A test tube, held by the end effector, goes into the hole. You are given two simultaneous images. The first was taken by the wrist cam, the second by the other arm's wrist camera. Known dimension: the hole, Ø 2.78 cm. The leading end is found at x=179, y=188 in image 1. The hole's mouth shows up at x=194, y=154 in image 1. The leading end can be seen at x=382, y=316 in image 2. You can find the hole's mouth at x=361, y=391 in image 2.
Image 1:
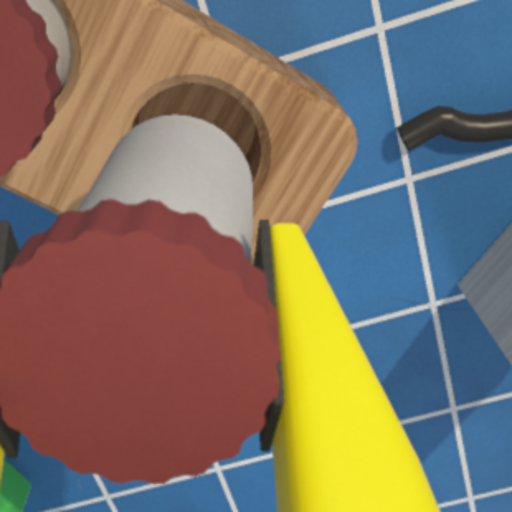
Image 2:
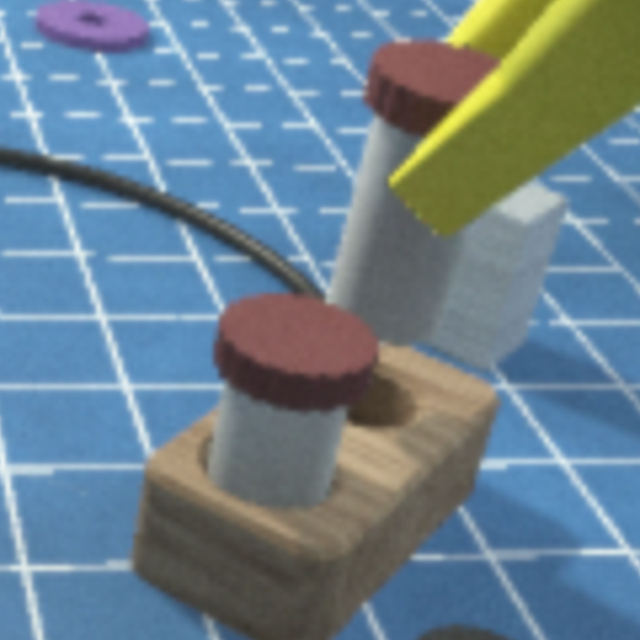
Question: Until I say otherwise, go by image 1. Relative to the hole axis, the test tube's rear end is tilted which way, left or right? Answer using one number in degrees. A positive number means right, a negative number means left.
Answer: -3

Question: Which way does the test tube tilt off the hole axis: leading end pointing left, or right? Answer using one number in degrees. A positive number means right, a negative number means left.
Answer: +3

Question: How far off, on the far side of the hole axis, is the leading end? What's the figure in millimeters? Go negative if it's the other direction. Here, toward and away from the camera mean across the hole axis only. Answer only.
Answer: 0

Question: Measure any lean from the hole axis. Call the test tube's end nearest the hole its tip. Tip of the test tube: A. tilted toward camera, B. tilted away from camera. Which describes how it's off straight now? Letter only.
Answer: A

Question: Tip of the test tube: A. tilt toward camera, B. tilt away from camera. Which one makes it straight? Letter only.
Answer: B
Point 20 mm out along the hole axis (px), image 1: x=191, y=185
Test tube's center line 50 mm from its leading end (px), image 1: x=140, y=328
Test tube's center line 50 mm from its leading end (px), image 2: x=440, y=112
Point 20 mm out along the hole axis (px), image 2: x=380, y=317
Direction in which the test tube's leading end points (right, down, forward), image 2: [-0.15, 0.80, 0.59]
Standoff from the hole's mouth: 22 mm
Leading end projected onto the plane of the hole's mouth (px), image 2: x=362, y=396
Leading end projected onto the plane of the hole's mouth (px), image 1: x=183, y=155

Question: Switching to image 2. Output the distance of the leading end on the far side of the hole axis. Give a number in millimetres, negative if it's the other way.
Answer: -2

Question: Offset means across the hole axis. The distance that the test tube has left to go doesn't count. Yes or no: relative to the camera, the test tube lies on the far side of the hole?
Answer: No
